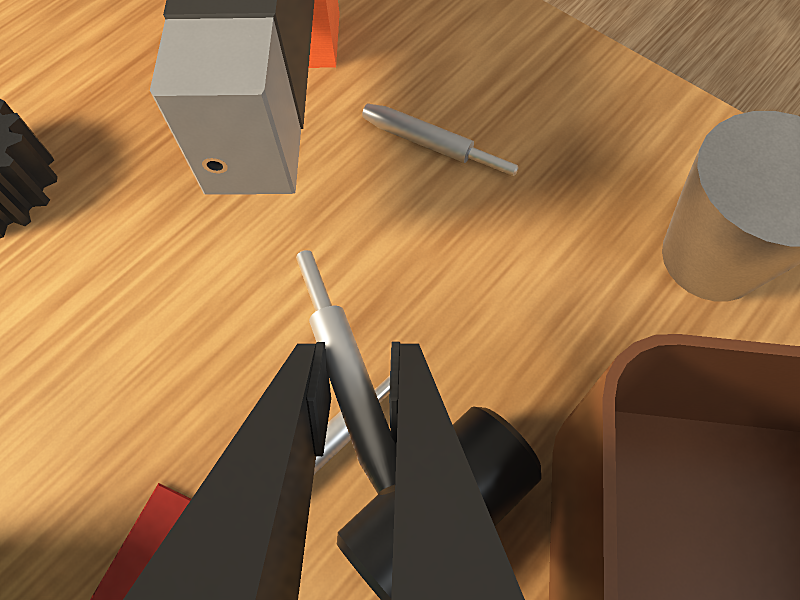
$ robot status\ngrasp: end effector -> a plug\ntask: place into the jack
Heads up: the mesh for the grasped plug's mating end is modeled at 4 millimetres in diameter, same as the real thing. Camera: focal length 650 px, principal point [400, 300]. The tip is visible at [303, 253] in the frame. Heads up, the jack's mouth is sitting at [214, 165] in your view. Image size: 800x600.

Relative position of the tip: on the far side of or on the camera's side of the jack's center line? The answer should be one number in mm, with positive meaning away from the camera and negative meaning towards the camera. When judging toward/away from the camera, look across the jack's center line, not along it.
-9.5
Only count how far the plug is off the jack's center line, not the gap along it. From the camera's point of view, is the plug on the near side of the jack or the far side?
The near side.
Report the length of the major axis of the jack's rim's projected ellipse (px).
17
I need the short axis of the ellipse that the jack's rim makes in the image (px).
9
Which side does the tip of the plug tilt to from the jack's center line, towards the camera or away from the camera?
Away
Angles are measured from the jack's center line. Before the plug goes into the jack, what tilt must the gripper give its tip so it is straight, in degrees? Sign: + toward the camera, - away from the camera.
+10°
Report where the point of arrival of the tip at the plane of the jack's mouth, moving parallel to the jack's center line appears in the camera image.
[311, 158]
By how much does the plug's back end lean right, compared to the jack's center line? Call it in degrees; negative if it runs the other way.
19
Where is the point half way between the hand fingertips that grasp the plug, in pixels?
[360, 370]
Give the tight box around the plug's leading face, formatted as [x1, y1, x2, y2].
[297, 249, 309, 257]
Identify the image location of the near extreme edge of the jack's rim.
[215, 160]
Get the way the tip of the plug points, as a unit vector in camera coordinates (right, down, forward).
[-0.36, -0.81, 0.46]
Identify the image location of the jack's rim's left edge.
[206, 164]
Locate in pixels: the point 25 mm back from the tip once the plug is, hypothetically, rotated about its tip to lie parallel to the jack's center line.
[295, 352]
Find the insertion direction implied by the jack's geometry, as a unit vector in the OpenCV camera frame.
[0.01, -0.91, 0.42]
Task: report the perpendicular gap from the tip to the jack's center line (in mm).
25.6
